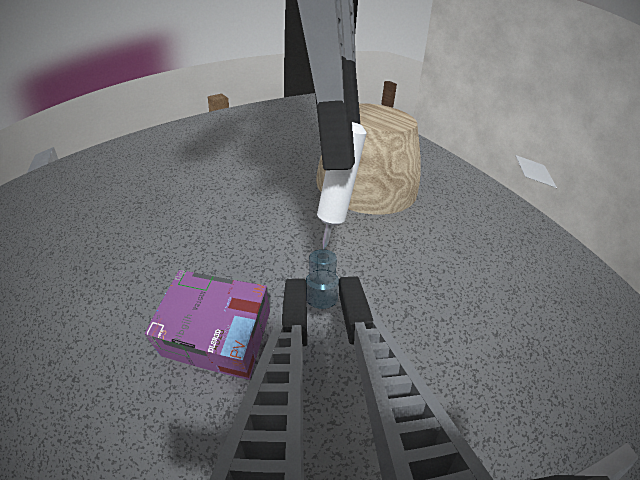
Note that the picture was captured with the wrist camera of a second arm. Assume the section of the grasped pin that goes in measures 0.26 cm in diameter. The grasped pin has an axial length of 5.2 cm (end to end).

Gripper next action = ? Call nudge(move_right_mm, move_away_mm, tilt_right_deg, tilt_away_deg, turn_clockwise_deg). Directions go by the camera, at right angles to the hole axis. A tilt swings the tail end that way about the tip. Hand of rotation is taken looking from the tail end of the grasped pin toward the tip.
nudge(-0.2, -1.2, -10, 3, 0)
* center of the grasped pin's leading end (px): (323, 249)
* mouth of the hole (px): (323, 255)
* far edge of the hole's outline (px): (323, 252)
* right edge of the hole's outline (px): (328, 256)
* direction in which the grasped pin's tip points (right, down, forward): [-0.18, 0.84, 0.52]
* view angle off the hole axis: 58 degrees
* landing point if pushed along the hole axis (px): (323, 254)
